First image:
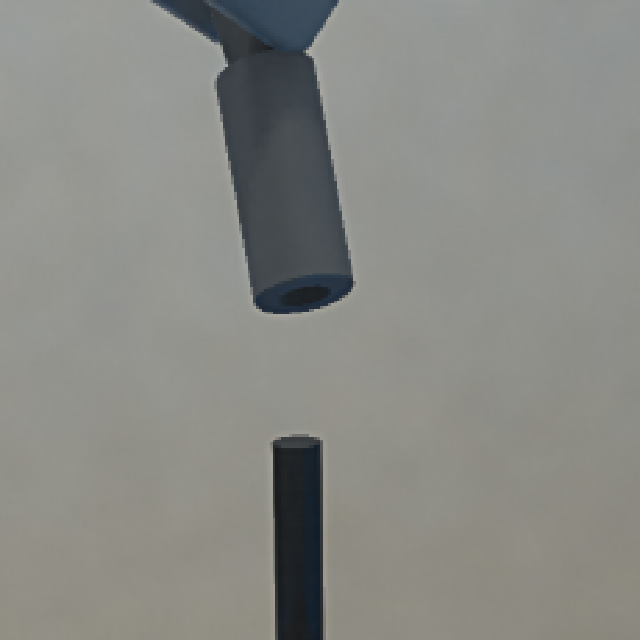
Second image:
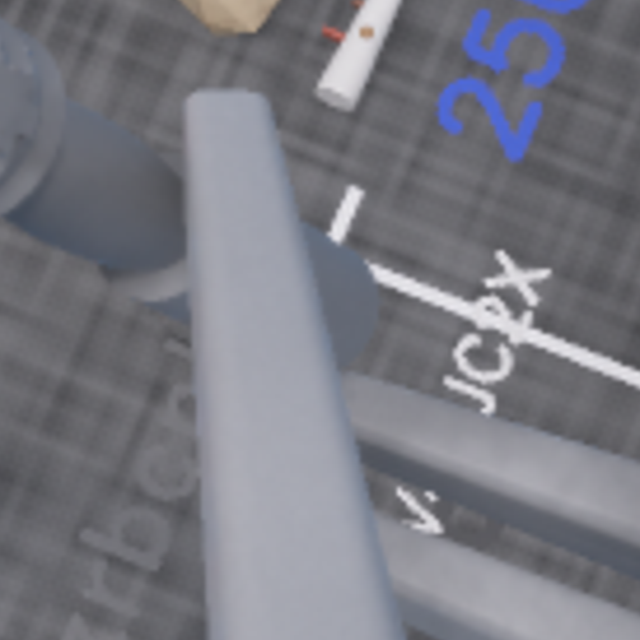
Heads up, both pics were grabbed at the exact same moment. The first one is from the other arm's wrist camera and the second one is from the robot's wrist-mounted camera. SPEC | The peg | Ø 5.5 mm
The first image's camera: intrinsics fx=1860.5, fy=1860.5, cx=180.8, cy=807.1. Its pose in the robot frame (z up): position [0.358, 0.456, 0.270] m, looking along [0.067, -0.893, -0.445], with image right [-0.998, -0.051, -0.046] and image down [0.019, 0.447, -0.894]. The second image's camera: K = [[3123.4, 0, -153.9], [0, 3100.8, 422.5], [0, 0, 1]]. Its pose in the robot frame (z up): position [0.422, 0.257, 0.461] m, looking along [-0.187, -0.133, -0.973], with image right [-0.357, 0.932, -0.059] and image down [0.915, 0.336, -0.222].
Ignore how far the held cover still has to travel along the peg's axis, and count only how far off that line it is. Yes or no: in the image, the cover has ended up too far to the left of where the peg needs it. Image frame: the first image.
No
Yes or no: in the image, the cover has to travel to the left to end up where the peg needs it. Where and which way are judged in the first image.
Yes
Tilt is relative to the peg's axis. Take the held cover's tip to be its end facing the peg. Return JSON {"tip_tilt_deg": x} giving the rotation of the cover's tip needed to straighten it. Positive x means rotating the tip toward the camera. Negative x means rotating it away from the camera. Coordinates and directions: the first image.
{"tip_tilt_deg": -28.7}
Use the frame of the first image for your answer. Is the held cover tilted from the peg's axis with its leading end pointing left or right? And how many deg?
9.1 degrees right
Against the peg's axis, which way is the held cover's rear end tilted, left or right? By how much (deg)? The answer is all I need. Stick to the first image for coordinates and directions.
9.1 degrees left
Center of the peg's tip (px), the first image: (296, 441)
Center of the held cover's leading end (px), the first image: (304, 296)
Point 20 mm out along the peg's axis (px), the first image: (294, 253)
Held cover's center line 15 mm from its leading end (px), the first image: (280, 160)
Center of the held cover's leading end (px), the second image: (316, 311)
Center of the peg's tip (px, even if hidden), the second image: (302, 375)
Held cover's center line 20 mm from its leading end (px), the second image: (190, 243)
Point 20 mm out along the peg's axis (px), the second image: (320, 309)
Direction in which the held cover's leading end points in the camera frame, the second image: [0.56, 0.21, 0.80]
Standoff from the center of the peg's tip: 15.5 mm
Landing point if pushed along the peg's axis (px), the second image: (303, 362)
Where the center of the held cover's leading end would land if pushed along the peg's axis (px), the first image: (306, 440)
